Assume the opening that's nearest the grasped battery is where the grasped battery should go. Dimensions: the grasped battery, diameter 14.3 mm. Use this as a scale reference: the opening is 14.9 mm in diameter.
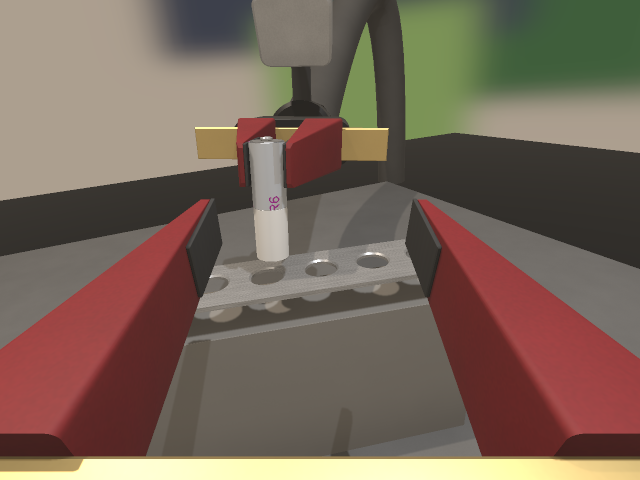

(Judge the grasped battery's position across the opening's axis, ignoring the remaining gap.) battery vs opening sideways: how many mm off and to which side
3.9 mm, right
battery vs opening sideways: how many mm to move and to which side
3.9 mm, left
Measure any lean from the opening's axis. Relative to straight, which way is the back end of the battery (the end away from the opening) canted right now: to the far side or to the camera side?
Far side
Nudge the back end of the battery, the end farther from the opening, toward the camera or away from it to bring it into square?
Toward the camera
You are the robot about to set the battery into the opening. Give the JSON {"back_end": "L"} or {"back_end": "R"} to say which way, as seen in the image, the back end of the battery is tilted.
{"back_end": "R"}
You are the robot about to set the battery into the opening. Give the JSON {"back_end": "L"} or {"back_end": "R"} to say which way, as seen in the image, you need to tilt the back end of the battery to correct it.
{"back_end": "L"}
